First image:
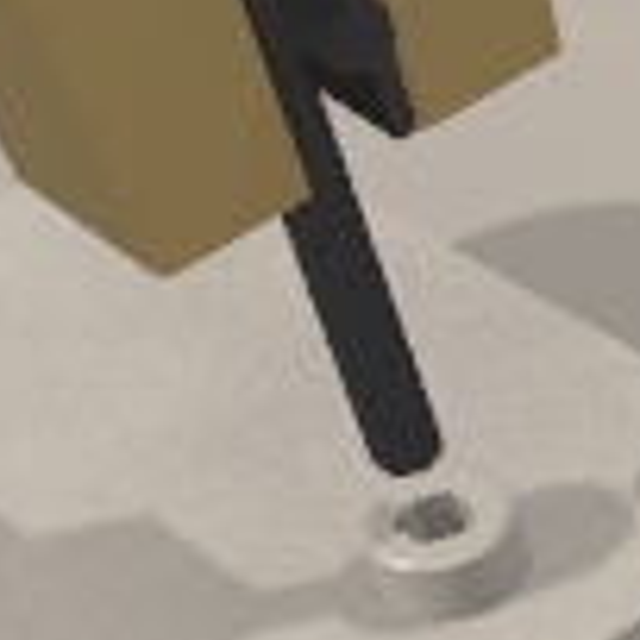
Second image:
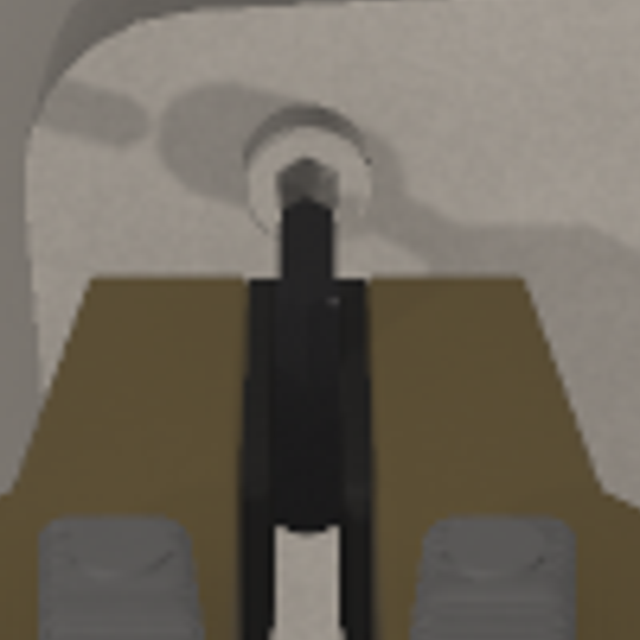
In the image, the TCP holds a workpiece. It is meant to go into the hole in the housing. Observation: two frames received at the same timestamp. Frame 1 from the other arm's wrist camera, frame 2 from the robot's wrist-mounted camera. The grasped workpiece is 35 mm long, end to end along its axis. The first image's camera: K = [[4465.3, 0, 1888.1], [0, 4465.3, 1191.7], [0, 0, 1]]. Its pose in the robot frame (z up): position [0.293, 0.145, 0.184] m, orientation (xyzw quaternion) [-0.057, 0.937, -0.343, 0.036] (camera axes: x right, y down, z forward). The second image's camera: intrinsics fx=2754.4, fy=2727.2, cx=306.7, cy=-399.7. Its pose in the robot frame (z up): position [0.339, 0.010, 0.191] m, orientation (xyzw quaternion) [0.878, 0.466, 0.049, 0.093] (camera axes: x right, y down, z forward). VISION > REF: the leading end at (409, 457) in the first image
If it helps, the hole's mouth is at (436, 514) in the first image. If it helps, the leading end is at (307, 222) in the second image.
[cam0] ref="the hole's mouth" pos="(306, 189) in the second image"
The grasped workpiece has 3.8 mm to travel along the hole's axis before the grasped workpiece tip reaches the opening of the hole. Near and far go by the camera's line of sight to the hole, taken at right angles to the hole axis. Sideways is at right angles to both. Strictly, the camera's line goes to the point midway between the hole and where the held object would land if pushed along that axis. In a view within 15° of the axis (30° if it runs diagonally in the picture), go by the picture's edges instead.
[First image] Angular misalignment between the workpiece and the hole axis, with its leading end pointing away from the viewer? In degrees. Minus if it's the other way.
0

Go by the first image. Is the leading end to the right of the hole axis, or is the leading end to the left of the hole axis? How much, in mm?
Left, 0.3 mm
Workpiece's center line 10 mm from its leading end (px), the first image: (357, 314)
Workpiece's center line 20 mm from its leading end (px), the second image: (307, 369)
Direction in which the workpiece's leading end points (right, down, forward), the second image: [0.00, -0.21, 0.98]
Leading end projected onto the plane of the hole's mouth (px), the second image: (307, 198)
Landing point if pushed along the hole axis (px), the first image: (429, 510)
